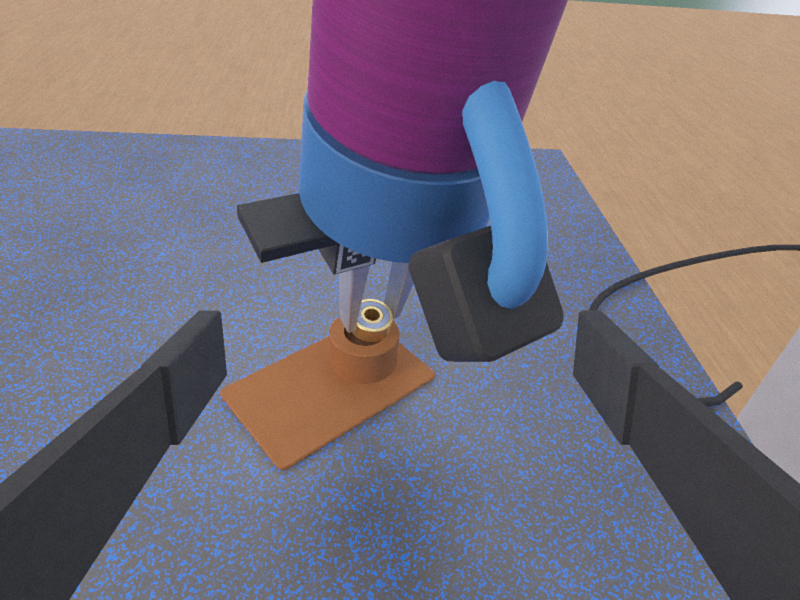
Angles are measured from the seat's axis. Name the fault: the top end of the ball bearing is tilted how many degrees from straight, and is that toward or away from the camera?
10 degrees toward the camera

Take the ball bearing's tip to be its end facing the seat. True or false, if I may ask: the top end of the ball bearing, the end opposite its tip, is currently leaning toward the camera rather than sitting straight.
True

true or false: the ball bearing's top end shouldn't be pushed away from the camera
false

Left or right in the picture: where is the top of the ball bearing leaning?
Right

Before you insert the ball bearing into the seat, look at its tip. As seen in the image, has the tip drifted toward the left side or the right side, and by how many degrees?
The left side, 6 degrees

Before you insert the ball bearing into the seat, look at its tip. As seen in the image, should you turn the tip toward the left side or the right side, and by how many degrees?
The right side, 6 degrees

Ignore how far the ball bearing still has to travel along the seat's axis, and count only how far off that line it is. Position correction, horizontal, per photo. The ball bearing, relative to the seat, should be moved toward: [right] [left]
Left

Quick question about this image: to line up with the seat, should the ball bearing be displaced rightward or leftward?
It should be displaced leftward.

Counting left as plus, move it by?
2.1 mm

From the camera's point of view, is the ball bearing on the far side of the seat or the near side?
The far side
